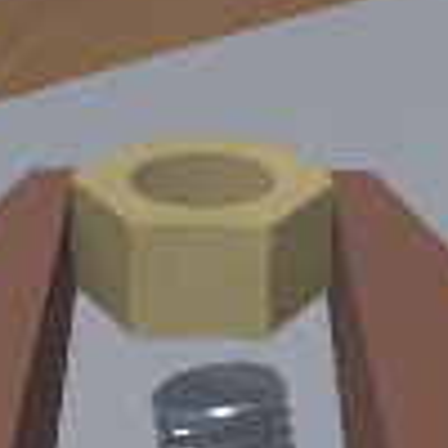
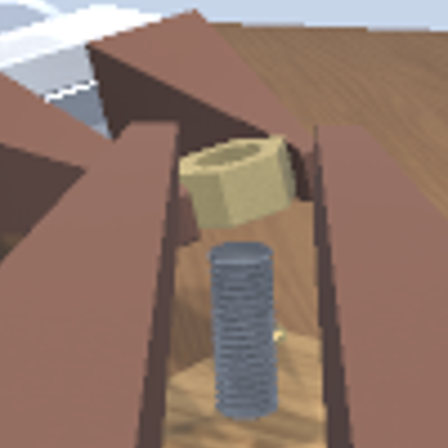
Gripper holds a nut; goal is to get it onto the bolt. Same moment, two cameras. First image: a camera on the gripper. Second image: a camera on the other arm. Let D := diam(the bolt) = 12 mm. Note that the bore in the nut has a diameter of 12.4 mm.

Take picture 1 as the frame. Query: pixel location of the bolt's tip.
(216, 385)
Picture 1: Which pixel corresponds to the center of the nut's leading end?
(201, 289)
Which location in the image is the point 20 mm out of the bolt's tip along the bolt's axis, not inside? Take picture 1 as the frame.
(180, 164)
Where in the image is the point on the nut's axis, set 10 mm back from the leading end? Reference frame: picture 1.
(202, 181)
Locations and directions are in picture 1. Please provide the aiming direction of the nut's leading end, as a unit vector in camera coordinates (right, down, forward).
[-0.01, 0.91, 0.42]
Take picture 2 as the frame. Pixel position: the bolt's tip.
(240, 250)
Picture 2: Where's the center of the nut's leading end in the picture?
(241, 209)
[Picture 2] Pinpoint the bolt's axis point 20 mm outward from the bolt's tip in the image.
(235, 144)
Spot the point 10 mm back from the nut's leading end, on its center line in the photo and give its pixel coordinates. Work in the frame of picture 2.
(228, 156)
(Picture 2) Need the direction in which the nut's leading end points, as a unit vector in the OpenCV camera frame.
[0.23, 0.93, 0.27]
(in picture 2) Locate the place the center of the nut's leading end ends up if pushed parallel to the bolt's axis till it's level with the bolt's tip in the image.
(243, 252)
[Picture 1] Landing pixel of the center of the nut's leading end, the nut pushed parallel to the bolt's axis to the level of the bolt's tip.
(216, 379)
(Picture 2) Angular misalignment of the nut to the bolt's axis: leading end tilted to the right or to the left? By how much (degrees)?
Right, 11°
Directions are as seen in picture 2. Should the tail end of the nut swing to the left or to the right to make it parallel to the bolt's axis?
Right
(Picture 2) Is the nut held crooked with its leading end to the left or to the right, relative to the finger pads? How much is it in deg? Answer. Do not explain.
0°
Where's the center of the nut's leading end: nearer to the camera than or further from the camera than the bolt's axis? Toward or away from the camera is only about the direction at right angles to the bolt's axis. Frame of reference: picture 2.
Nearer
